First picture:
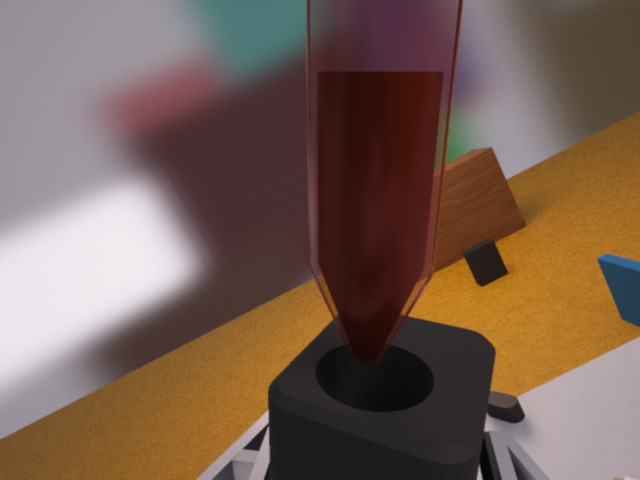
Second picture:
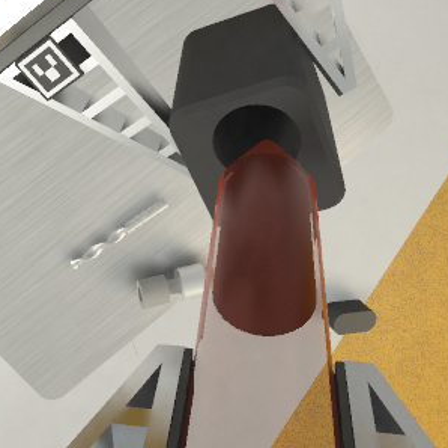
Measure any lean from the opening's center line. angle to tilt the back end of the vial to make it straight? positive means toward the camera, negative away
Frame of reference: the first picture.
-5°
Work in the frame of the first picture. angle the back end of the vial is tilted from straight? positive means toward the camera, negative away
+5°
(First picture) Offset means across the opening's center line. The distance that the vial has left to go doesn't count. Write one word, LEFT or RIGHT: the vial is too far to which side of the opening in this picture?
LEFT
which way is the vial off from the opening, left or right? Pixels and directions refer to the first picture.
left
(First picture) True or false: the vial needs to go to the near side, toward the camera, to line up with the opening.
True
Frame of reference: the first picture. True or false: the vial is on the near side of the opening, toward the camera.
False
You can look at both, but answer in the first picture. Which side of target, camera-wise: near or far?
Far.
